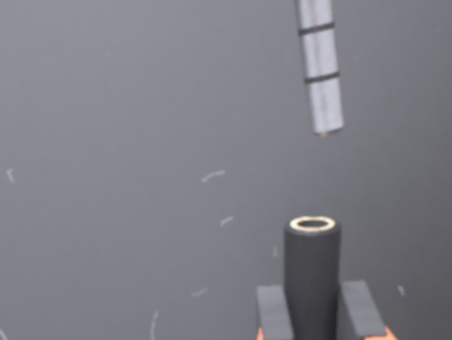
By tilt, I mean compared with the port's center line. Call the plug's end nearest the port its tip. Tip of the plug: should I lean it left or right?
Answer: Left.
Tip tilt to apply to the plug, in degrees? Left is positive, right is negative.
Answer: +9.0°
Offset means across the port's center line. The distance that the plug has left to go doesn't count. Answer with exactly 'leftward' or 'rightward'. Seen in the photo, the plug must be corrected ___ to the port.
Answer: leftward
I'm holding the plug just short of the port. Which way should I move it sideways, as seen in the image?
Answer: Left.
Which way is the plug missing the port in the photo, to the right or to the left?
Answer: It's missing it to the right.
